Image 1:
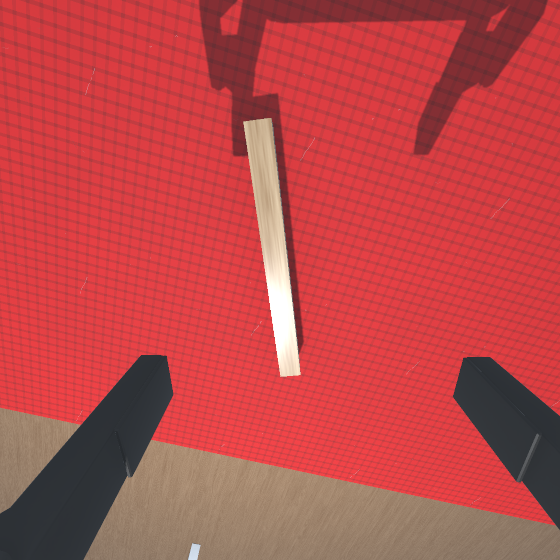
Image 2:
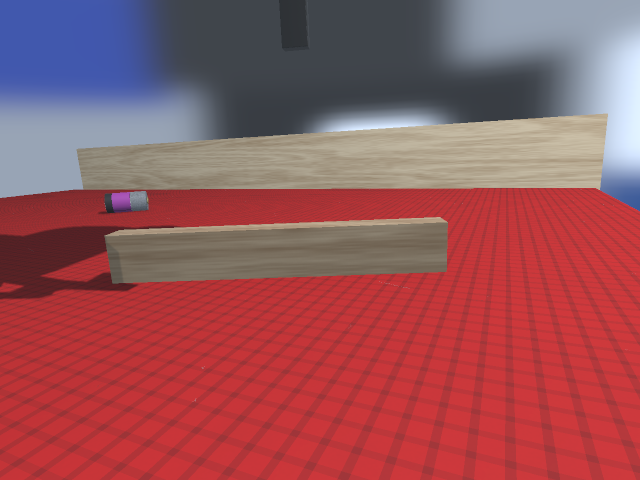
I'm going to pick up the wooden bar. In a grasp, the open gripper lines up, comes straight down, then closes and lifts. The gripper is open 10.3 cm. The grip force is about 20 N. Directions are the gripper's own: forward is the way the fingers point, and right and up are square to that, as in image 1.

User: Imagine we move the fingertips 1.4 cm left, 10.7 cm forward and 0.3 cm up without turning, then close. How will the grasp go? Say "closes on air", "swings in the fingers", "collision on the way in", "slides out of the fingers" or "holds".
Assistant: closes on air

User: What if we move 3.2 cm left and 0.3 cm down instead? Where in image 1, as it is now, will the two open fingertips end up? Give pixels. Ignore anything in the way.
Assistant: [85, 382] and [366, 383]

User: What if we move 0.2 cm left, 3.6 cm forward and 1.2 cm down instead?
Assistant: [197, 347] and [405, 348]
